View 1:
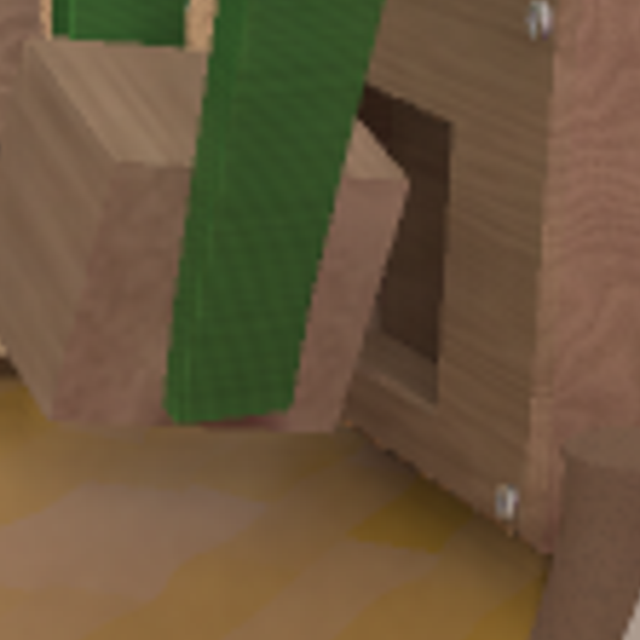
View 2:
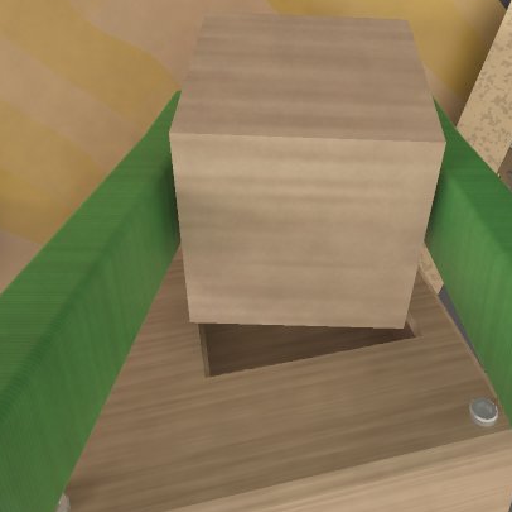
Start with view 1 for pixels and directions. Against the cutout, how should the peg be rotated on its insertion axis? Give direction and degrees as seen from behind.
Anticlockwise 14°
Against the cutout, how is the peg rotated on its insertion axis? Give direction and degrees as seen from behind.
Clockwise 14°
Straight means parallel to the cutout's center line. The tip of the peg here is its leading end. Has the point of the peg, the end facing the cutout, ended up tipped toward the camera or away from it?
Away from it
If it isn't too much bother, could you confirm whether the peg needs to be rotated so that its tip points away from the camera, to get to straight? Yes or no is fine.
No
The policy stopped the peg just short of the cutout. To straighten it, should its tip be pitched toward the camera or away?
Its tip should be pitched toward the camera.
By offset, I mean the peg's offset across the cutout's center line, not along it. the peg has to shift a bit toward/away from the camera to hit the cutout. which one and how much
toward, 1 mm
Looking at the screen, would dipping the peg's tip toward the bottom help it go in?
No
